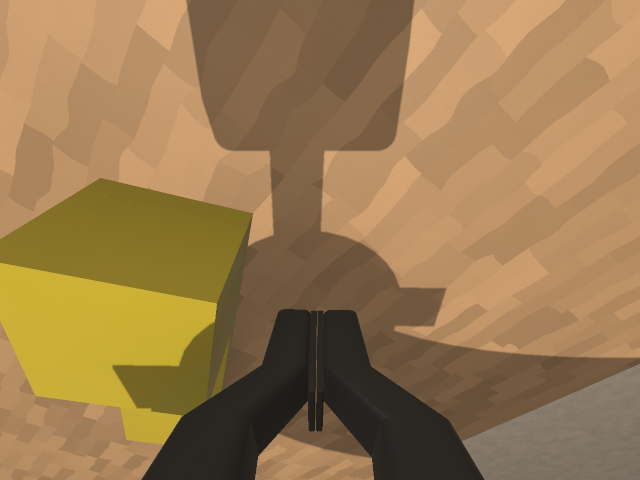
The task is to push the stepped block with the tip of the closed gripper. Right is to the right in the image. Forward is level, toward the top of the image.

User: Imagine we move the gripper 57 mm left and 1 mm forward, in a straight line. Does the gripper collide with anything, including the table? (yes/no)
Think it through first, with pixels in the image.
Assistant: Path of the gripper's tip: (317, 331) to (131, 328)
Height above the table: 27 mm to 27 mm
After 10 mm, a finger hits the stepped block at (209, 354).
Answer: yes

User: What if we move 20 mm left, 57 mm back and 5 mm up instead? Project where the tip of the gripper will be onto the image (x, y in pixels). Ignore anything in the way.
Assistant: (266, 435)

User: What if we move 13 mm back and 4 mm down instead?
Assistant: (317, 347)
